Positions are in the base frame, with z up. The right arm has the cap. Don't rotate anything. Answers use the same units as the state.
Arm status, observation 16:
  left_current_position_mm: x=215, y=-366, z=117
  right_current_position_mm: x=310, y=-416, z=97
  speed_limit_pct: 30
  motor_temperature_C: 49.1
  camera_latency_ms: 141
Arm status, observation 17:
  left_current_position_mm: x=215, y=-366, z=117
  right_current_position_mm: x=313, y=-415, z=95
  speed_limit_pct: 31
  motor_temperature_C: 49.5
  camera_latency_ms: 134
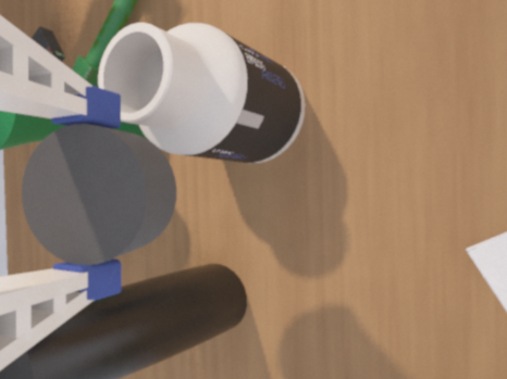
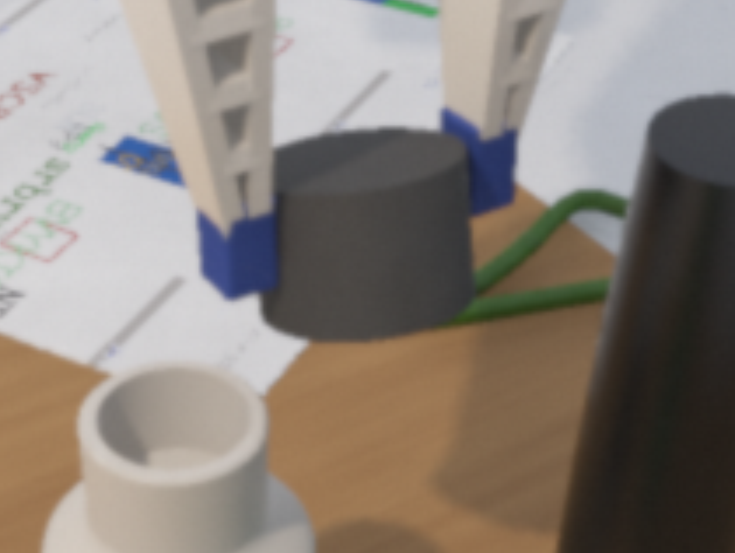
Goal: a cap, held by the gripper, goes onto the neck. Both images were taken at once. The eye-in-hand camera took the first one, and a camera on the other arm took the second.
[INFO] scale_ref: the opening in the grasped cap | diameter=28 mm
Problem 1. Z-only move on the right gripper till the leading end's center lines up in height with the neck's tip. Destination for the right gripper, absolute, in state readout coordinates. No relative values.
x=313, y=-415, z=88
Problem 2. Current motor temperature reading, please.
49.5 C
